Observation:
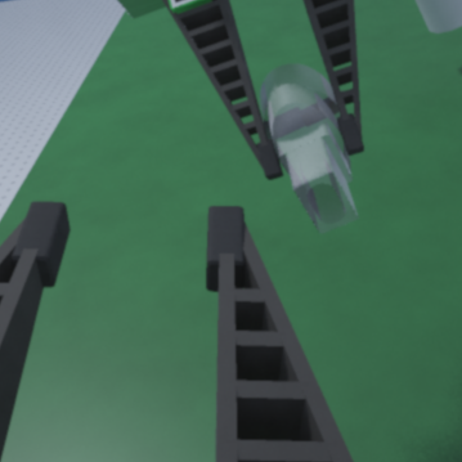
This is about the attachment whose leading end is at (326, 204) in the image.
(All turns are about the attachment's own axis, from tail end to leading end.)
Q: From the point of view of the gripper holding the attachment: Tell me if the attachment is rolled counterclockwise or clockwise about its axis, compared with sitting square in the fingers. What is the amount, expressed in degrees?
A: clockwise, 8.6°
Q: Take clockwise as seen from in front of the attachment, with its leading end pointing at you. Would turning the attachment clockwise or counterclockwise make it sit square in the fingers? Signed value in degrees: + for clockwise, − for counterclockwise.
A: +8.6
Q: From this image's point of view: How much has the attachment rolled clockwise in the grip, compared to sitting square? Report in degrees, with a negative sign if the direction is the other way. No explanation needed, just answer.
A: -8.6
